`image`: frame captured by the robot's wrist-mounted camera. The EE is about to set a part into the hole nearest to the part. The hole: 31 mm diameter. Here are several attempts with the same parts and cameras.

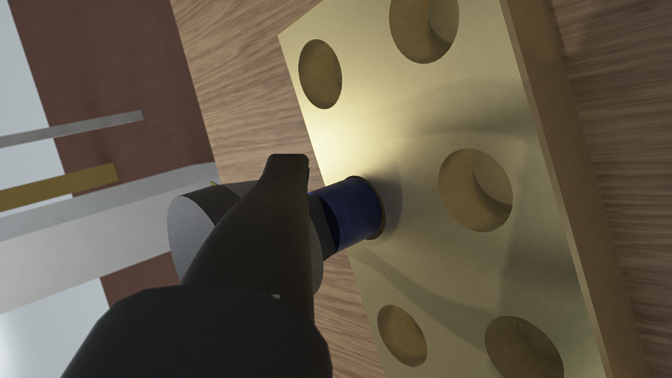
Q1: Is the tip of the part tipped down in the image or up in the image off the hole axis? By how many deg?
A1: 0 deg

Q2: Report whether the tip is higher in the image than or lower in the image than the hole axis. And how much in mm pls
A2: 1 mm higher

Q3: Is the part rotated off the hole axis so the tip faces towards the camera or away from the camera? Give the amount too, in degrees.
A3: 0 deg

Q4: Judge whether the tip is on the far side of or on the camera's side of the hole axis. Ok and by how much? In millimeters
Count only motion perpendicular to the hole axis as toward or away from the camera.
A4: 0 mm

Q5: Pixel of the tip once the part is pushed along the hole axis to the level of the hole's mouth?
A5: (360, 206)

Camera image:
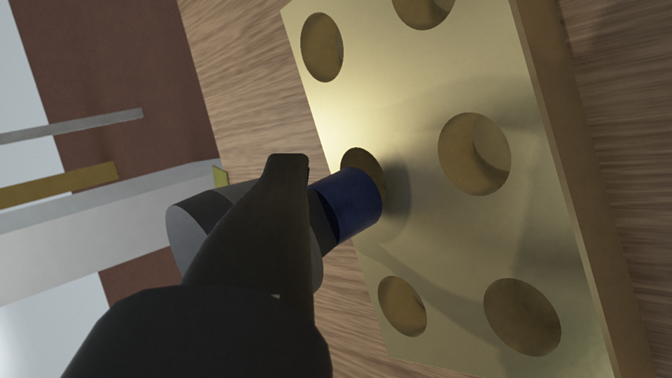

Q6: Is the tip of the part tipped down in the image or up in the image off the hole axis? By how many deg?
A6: 5 deg up

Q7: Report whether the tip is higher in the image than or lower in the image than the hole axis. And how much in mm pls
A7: 6 mm lower

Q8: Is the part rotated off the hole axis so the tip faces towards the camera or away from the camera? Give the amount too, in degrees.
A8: 4 deg towards

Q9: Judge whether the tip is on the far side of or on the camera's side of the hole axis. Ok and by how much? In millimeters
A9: 3 mm to the camera's side

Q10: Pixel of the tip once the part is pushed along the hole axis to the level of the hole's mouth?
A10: (371, 191)

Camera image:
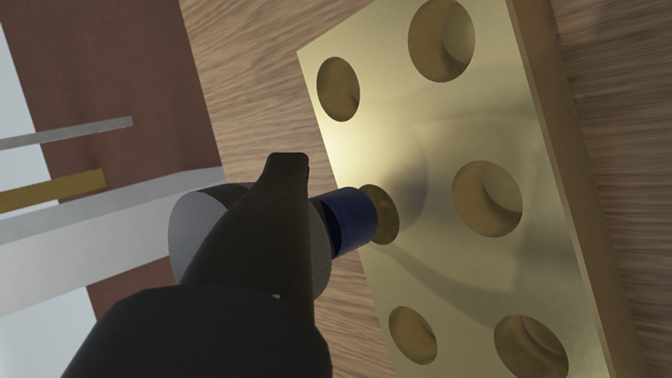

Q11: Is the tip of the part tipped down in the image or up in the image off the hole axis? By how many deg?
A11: 1 deg down

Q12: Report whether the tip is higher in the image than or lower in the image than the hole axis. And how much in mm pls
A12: 3 mm higher

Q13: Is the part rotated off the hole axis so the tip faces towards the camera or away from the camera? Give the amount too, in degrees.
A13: 7 deg away

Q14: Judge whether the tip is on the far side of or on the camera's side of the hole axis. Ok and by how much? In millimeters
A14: 2 mm to the camera's side

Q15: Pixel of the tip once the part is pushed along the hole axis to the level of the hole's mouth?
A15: (374, 207)

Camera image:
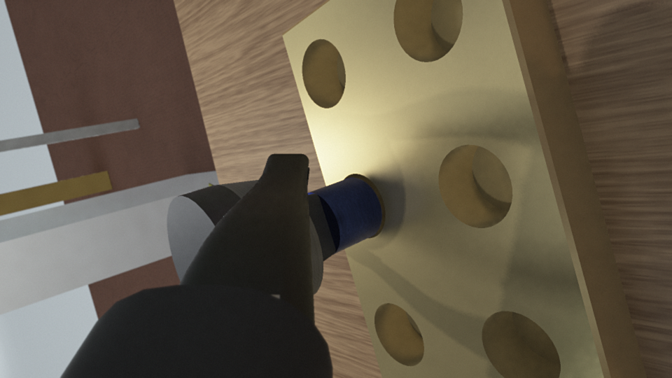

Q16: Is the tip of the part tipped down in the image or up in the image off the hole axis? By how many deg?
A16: 2 deg up

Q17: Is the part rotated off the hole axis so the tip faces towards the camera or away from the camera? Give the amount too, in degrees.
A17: 1 deg towards

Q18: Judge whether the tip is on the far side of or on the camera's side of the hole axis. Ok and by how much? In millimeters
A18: 2 mm to the camera's side

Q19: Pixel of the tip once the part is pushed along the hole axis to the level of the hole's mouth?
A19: (364, 205)

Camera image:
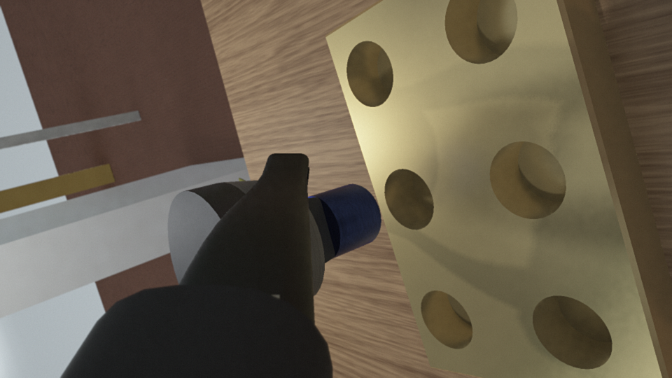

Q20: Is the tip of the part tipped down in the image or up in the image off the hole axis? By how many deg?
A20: 3 deg down

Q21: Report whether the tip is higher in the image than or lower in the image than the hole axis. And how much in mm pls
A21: 3 mm higher

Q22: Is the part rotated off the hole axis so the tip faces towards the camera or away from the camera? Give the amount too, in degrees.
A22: 2 deg away

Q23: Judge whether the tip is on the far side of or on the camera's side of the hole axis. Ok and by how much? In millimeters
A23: 5 mm to the far side

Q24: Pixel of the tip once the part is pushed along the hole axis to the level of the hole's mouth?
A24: (399, 195)

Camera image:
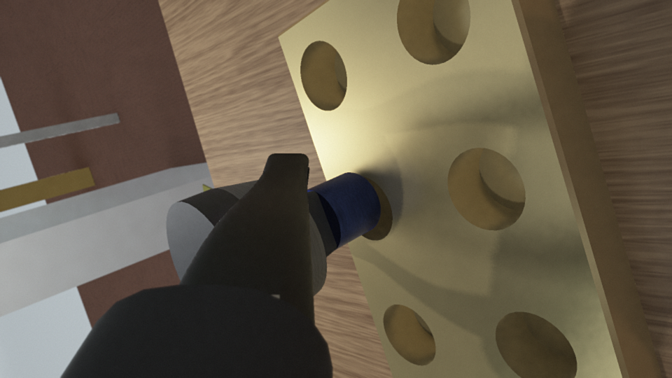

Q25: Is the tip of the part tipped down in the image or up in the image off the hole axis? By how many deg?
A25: 2 deg up

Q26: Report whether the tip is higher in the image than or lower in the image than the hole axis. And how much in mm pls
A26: 5 mm higher

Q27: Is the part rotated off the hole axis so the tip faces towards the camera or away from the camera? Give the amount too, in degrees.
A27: 2 deg towards

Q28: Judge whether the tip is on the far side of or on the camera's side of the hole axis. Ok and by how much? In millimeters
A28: 0 mm

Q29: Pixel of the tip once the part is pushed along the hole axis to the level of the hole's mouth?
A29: (361, 199)

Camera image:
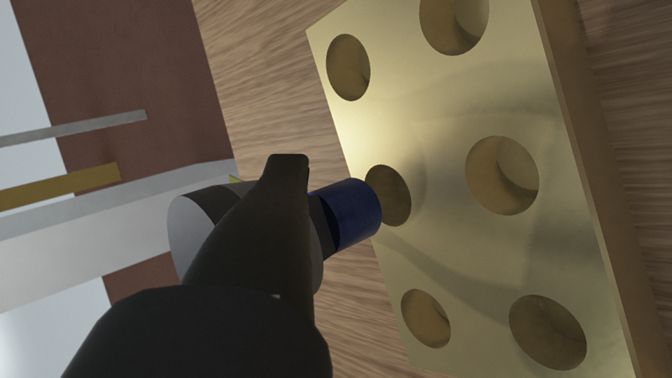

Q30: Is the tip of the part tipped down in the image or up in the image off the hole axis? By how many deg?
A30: 0 deg

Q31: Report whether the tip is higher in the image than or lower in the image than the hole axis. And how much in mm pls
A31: 0 mm

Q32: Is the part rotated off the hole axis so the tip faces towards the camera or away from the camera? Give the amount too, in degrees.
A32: 0 deg

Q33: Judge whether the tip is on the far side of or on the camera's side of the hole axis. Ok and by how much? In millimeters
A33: 0 mm

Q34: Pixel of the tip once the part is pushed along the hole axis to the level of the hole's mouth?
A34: (386, 195)

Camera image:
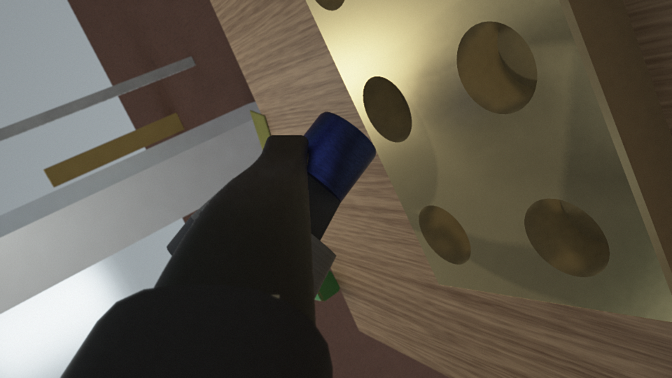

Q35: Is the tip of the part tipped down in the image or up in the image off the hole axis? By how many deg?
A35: 23 deg up

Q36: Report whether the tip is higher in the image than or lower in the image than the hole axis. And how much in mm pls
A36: 1 mm lower

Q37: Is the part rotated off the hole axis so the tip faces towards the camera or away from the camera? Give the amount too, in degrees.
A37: 14 deg towards

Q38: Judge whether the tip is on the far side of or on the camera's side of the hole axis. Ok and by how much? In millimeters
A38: 3 mm to the camera's side

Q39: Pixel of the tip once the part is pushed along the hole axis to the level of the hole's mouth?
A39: (391, 111)
